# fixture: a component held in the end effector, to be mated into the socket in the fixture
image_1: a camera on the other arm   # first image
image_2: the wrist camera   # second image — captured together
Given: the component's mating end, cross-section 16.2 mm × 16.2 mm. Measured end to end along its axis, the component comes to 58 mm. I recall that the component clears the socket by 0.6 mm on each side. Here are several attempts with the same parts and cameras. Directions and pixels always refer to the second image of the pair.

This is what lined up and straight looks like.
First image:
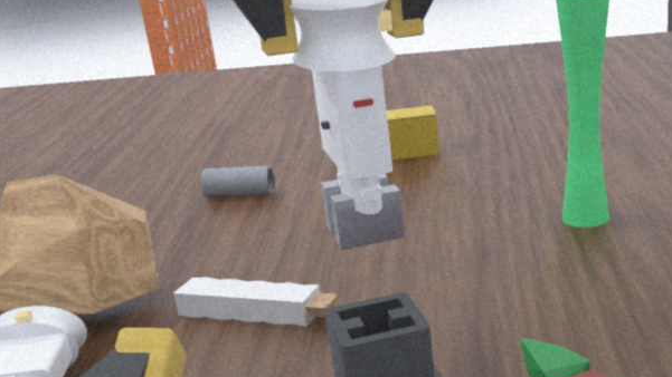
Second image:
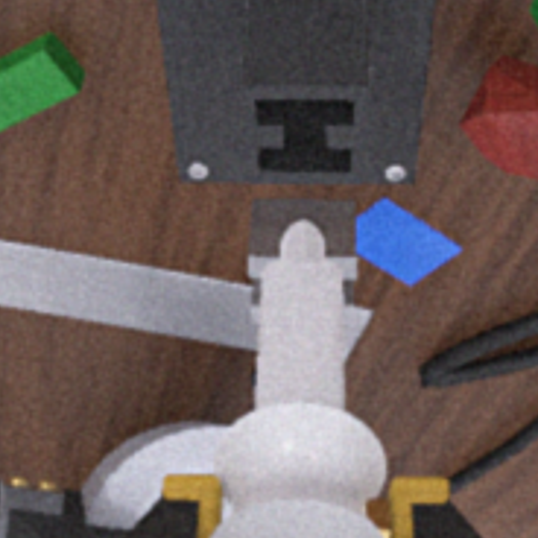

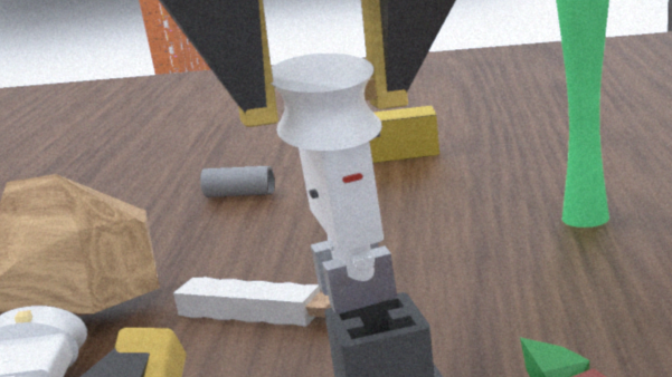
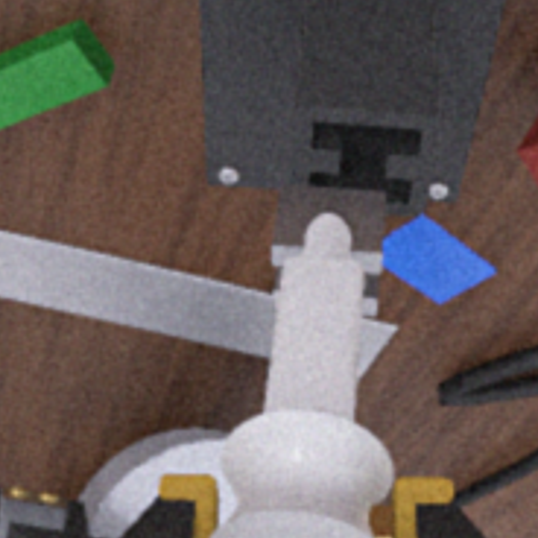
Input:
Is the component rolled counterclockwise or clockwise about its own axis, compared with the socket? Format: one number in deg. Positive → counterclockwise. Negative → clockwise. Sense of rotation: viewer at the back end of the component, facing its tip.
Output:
3

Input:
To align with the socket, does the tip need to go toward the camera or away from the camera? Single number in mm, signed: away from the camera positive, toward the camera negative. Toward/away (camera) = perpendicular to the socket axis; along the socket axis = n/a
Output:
-3.0

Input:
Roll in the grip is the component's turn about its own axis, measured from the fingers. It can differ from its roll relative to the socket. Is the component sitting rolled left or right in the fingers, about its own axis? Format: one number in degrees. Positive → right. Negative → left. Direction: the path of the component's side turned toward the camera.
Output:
0

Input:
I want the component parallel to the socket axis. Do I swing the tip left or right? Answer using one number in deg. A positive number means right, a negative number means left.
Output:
-3

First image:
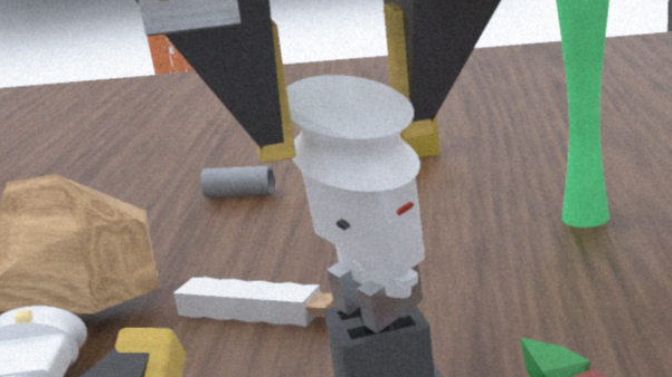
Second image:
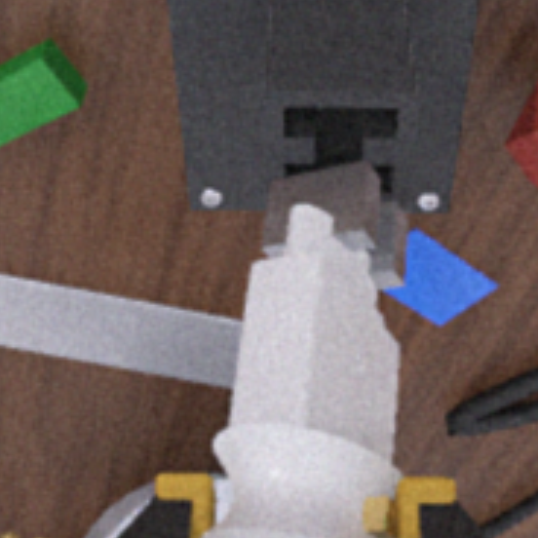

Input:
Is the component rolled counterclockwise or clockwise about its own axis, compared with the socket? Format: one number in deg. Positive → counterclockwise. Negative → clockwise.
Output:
26

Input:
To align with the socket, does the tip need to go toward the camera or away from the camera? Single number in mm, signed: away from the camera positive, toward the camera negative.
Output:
-4.6

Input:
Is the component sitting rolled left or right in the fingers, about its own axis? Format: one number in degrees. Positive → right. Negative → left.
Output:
-27

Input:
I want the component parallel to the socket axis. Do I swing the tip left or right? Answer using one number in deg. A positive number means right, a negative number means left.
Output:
-5

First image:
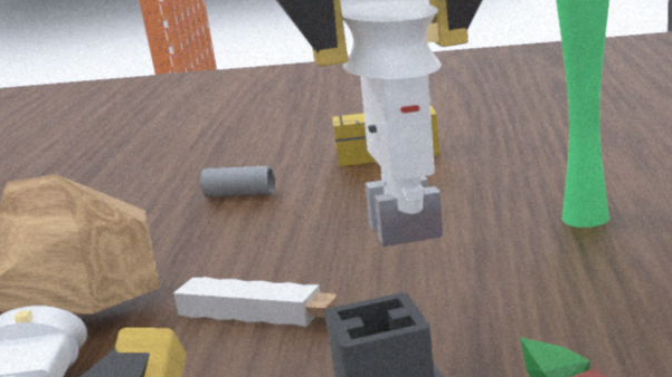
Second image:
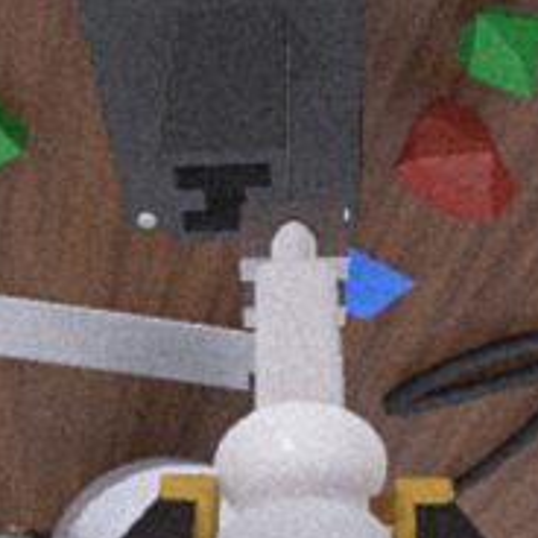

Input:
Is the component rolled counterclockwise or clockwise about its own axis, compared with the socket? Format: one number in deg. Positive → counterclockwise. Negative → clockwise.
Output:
-2

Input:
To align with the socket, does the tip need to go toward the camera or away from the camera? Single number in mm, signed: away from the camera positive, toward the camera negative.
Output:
10.3

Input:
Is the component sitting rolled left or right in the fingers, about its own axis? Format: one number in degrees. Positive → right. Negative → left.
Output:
0

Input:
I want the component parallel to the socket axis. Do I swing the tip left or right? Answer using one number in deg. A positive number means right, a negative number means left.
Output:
1

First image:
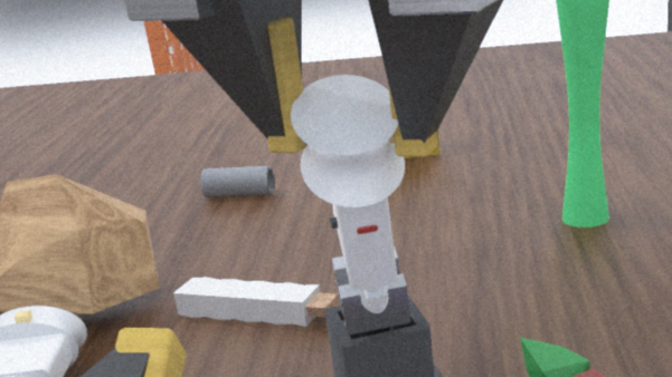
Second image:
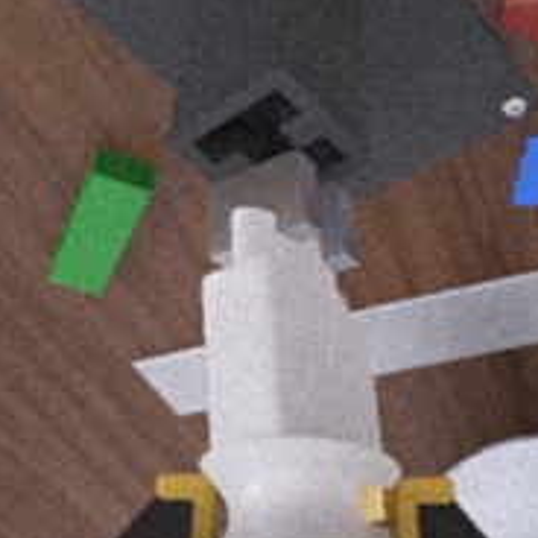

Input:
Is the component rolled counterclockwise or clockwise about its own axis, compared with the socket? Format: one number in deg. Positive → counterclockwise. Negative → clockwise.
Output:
-7

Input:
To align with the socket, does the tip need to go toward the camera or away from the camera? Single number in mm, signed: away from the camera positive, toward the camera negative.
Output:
-3.7

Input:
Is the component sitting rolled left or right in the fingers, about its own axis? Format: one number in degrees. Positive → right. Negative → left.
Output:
-31

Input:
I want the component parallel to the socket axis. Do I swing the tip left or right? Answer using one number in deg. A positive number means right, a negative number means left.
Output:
6

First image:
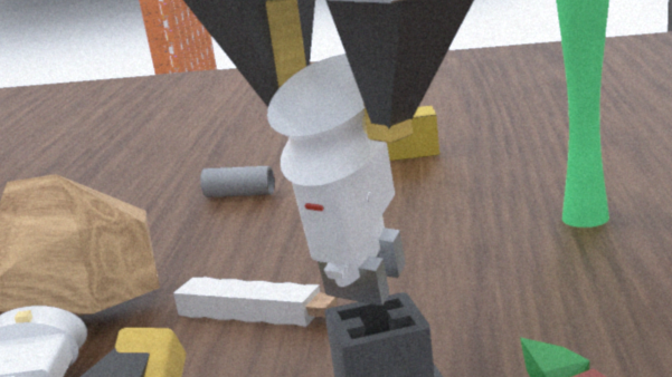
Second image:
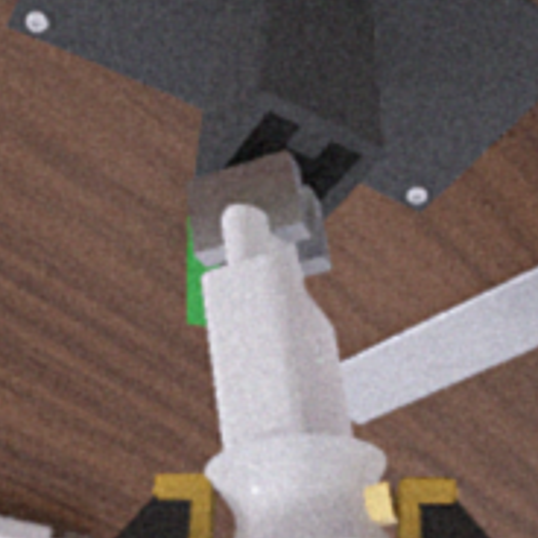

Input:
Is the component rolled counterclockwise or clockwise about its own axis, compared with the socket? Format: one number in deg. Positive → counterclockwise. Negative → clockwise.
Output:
-40

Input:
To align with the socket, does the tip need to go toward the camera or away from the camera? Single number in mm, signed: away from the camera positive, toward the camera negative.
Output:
2.6

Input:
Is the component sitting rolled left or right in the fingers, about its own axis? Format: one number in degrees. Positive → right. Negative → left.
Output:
-17

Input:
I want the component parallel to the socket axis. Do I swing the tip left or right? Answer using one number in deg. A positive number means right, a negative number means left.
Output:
10
